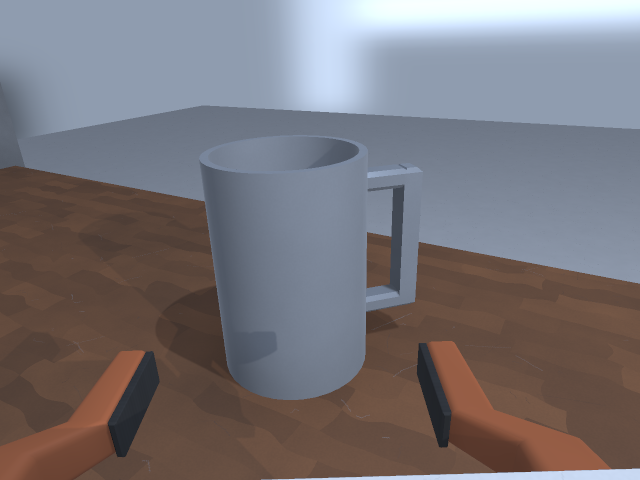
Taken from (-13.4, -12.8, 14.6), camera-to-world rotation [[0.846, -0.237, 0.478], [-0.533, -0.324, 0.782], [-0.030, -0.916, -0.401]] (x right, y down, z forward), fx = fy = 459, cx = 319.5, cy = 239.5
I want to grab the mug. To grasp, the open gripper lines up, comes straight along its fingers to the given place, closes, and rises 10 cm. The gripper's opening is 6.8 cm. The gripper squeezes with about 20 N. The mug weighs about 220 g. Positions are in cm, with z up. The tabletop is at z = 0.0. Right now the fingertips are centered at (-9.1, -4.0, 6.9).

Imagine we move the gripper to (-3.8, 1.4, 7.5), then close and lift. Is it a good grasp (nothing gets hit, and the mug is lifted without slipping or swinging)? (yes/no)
no

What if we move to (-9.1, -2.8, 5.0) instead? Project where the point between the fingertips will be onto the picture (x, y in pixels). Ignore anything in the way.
(272, 394)

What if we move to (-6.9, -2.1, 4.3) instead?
(323, 371)

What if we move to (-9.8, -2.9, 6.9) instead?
(245, 349)

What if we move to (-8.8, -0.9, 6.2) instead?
(251, 327)

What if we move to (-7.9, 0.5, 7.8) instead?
(254, 259)

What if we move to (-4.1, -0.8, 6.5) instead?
(365, 276)

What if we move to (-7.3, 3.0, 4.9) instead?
(250, 295)

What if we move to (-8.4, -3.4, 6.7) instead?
(301, 348)
